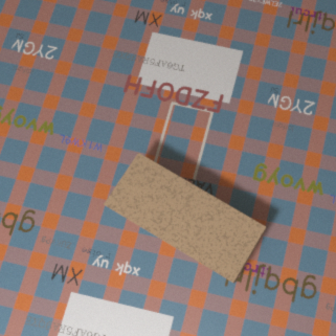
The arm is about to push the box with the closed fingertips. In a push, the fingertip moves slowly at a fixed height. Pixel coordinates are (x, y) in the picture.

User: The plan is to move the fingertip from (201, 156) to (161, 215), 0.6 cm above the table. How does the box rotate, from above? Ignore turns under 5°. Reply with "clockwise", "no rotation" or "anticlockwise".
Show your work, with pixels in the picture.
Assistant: In the picture, it goes mostly down.
The center of mass is at (186, 218).
The push's line passes left of the center of mass.
Pushing down, left of the center of mass, turns it counterclockwise.
Answer: anticlockwise
